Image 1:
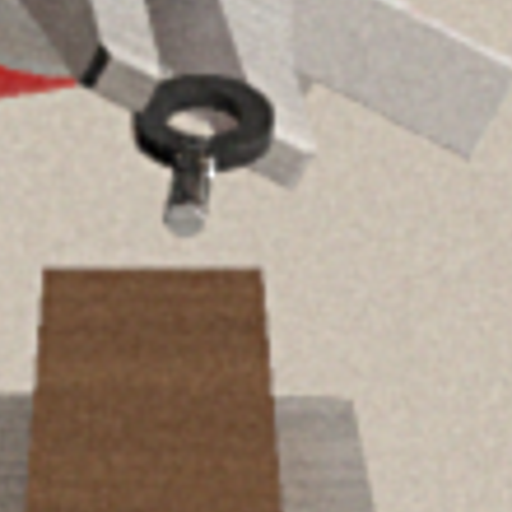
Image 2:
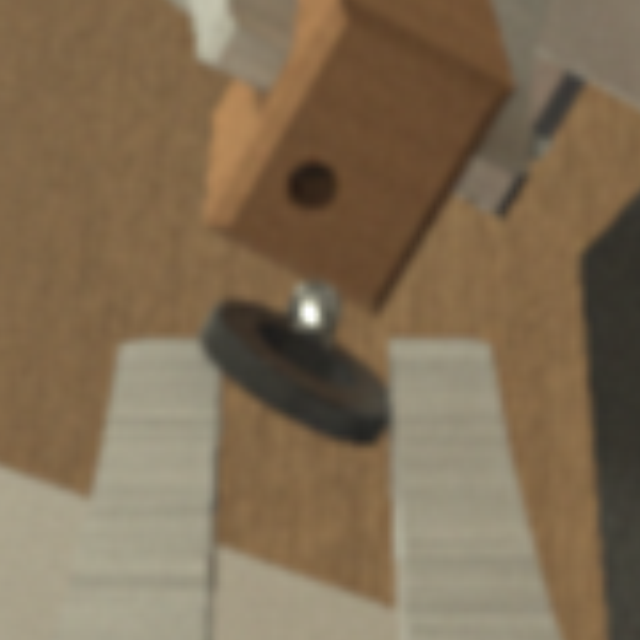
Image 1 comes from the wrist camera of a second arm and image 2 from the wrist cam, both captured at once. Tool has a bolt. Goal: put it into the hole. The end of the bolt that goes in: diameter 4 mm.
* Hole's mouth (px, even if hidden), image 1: [180, 416]
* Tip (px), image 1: [183, 222]
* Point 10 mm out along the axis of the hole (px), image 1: [179, 345]
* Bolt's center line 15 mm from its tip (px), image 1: [201, 131]
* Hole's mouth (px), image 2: [313, 187]
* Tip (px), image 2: [315, 305]
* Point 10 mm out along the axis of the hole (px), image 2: [314, 230]
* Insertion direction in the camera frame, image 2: [0.01, -0.25, 0.97]
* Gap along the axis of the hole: 28 mm
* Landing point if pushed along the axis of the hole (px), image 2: [312, 175]
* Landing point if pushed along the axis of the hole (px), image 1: [188, 407]
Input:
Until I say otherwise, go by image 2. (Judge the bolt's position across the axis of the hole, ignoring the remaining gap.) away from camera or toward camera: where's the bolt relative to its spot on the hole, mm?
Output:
toward camera, 1 mm
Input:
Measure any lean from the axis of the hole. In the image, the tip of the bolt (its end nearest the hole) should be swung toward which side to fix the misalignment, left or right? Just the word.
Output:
left
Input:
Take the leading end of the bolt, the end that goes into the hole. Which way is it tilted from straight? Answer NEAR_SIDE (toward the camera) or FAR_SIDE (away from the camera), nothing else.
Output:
FAR_SIDE
